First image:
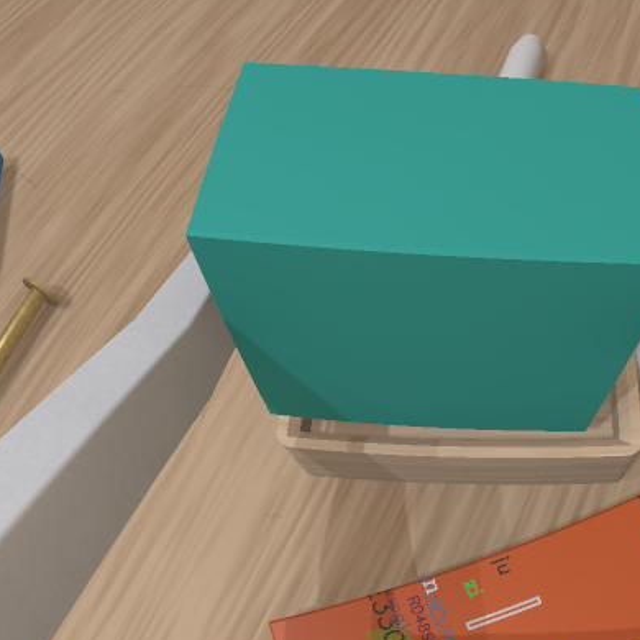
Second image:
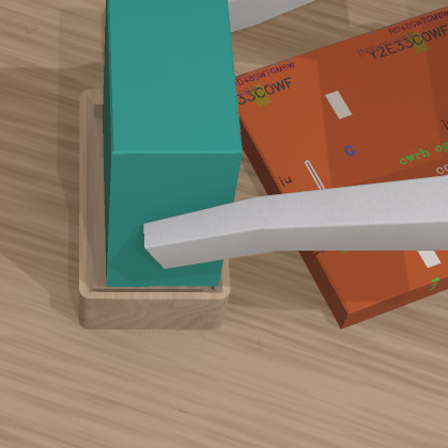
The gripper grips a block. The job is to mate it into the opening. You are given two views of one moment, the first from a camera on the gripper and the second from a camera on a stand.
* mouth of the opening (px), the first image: (460, 358)
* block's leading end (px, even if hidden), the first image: (431, 355)
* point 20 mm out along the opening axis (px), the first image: (455, 311)
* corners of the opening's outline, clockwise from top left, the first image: (320, 282), (609, 286), (621, 435), (297, 428)
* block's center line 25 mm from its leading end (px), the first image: (433, 292)
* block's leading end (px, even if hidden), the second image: (157, 199)
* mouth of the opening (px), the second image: (152, 189)
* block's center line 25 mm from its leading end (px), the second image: (162, 145)
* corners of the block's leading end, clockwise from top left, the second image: (104, 120), (203, 119), (216, 285), (108, 286)
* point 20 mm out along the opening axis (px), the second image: (156, 152)
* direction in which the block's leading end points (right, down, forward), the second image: [0.00, 0.54, 0.84]
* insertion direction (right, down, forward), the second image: [-0.01, 0.46, 0.89]
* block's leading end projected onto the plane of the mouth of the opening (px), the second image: (157, 206)
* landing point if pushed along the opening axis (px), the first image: (432, 363)

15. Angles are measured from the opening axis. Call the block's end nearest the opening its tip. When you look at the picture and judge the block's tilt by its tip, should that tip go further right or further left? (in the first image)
The tip should go further right.

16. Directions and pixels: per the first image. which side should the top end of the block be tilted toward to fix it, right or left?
left

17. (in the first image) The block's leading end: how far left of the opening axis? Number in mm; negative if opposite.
6

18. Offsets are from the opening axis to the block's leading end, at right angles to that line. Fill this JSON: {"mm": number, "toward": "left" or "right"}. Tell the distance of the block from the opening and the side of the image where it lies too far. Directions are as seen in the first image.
{"mm": 6, "toward": "left"}

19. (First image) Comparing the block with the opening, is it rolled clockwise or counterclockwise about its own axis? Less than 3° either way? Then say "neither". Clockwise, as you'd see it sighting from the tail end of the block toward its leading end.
neither

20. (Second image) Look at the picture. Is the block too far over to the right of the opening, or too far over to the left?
right

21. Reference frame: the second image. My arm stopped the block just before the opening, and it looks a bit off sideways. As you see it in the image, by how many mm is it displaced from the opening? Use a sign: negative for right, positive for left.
-2 mm
